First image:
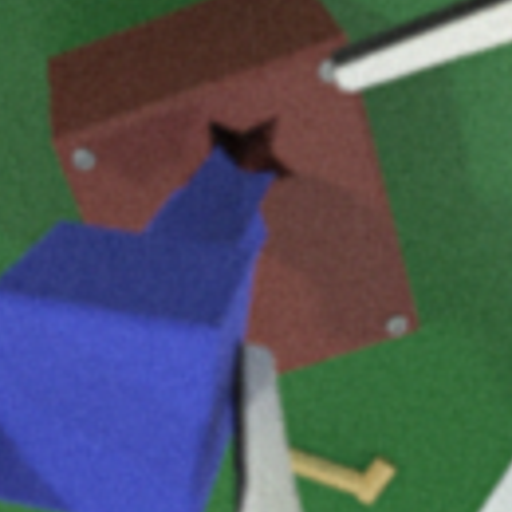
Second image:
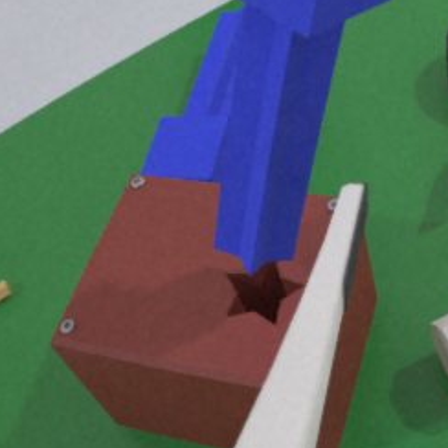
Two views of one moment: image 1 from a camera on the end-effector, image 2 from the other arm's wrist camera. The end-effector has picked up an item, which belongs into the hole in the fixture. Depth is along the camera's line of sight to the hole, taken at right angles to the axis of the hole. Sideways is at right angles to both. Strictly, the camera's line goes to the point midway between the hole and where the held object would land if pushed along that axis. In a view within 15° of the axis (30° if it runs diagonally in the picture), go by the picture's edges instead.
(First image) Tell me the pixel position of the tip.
[227, 198]
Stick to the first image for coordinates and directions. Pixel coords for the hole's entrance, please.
[241, 162]
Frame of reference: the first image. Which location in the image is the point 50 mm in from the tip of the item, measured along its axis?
[182, 270]
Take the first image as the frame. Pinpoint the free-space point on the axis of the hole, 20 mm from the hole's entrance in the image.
[257, 201]
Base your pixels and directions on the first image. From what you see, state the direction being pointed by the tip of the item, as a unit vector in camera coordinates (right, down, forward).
[0.27, -0.34, 0.90]
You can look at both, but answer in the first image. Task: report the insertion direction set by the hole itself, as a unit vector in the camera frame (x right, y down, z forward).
[-0.04, -0.51, 0.86]
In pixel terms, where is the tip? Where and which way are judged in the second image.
[254, 245]
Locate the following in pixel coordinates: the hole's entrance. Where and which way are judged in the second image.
[260, 289]
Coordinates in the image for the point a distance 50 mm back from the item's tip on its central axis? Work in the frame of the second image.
[280, 93]
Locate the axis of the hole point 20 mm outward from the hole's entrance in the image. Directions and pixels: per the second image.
[244, 247]
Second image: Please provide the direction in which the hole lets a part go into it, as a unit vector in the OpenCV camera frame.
[0.05, 0.65, 0.75]
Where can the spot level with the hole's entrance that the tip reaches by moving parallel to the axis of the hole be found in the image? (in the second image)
[264, 274]
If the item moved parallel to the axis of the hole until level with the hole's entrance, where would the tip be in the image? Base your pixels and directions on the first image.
[218, 172]
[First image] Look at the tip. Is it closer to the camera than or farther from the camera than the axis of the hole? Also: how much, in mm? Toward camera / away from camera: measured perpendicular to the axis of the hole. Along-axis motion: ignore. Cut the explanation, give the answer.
Farther, 0.2 mm
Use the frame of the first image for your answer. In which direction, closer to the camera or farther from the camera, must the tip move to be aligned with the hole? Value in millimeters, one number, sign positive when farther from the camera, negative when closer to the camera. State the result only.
-0.2
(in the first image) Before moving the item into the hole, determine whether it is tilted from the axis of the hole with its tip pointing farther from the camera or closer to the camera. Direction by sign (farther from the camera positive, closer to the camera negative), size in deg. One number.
17
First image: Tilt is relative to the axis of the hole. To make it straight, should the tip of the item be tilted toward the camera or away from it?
The tip should be tilted 17° toward the camera.
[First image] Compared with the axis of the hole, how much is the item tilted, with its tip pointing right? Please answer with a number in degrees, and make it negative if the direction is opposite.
13
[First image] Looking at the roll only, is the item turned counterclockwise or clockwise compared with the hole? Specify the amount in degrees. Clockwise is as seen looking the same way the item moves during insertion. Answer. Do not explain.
Clockwise, 23°
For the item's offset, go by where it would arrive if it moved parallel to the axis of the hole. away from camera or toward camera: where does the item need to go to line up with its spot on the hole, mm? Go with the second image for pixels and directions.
toward camera, 4.6 mm
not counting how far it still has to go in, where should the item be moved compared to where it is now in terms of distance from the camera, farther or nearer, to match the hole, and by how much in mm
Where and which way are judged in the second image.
nearer, 4.6 mm
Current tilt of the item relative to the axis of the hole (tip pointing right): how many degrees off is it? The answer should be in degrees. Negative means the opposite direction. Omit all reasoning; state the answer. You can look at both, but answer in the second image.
-21
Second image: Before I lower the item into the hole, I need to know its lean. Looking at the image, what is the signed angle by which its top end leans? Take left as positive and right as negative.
-21°
